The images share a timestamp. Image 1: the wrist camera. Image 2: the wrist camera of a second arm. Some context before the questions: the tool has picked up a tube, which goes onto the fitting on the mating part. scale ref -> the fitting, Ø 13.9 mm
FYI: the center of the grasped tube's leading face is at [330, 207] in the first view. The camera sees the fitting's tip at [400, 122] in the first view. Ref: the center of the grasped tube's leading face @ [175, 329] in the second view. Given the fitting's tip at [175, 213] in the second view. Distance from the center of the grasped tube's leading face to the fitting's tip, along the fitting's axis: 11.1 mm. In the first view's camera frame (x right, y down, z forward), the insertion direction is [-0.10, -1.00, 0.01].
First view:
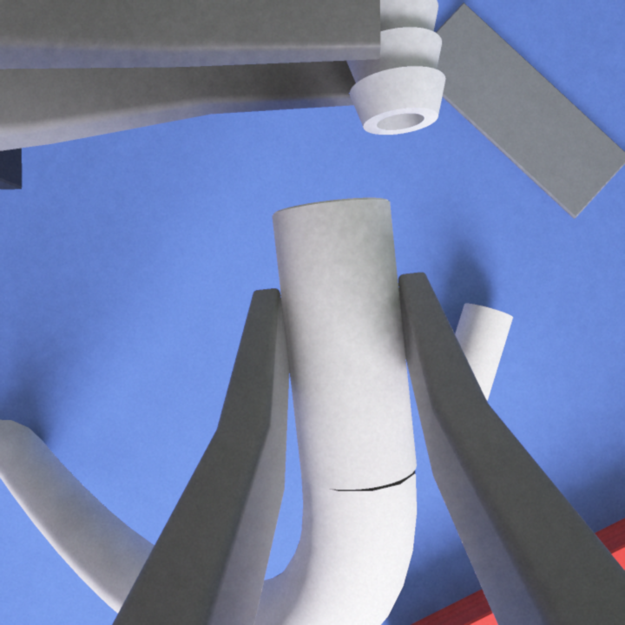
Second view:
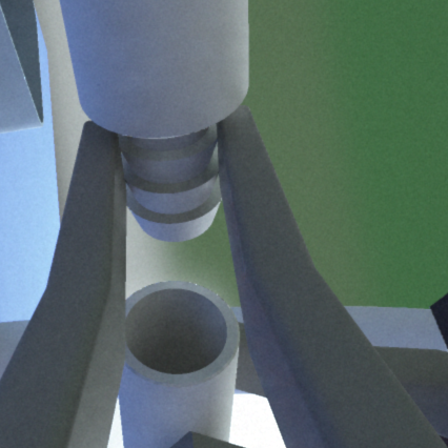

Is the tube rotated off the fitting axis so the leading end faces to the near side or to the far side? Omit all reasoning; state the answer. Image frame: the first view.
Near side
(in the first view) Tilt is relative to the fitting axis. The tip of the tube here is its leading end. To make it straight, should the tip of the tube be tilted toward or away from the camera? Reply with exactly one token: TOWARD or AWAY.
AWAY
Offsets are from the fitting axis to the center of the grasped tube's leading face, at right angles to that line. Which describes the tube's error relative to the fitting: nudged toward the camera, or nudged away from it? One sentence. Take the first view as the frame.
It's nudged away from the camera.
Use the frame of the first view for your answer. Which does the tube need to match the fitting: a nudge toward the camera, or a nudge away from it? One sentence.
It needs a nudge toward the camera.
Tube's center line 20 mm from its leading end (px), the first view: [344, 339]
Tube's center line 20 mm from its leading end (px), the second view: [175, 405]
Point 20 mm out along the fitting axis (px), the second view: [184, 303]
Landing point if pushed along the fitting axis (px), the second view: [168, 276]
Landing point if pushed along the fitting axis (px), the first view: [323, 134]
